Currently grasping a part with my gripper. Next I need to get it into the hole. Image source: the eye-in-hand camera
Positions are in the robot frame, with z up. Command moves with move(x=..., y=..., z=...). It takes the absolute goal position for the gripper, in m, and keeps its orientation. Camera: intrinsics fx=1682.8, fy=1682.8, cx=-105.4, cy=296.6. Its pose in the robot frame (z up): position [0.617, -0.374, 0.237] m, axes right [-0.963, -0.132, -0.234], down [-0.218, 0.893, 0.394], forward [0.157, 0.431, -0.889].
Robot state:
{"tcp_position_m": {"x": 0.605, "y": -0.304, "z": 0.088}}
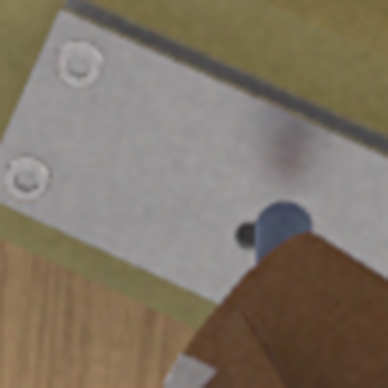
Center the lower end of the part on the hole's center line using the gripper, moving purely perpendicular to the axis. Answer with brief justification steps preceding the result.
Now at {"x": 0.605, "y": -0.304, "z": 0.088}
Move by {"x": 0.003, "y": 0.007, "z": 0.000}
x: 0.605 + 0.003 = 0.608
y: -0.304 + 0.007 = -0.297
z: 0.088 + 0.000 = 0.088
=> move(x=0.608, y=-0.297, z=0.088)
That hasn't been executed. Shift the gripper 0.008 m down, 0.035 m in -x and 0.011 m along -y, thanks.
move(x=0.570, y=-0.315, z=0.080)
